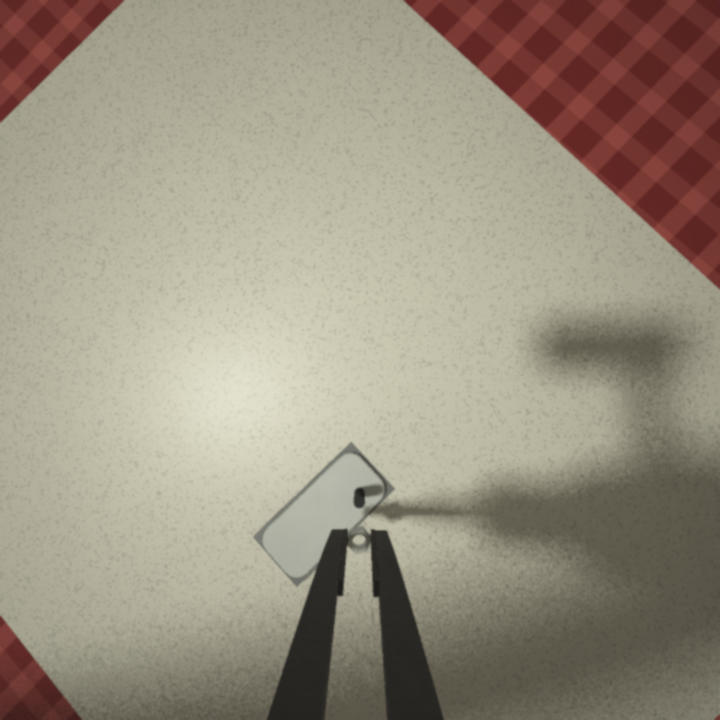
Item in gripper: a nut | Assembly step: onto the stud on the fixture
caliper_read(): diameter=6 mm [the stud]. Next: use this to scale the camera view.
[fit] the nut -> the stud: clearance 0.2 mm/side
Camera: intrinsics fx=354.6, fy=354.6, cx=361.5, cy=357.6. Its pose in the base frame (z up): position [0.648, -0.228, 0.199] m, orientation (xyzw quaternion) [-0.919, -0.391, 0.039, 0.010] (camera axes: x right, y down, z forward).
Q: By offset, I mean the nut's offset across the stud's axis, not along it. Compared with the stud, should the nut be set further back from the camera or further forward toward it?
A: Further forward

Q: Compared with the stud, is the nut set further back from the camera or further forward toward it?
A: Further back
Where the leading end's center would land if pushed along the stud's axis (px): [358, 531]
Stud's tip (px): [359, 502]
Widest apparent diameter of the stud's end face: 12 px
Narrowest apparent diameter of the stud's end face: 12 px

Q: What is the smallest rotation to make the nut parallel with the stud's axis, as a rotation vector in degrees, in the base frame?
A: [2, -2, 0]
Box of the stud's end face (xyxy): [353, 496, 365, 508]

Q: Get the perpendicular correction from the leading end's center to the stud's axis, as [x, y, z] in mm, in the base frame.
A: [-9.6, 9.3, -0.8]

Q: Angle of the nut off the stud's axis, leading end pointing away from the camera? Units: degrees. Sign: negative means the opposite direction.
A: -1
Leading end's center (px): [358, 537]
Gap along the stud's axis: 7.9 mm
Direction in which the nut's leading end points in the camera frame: [-0.05, 0.10, 0.99]
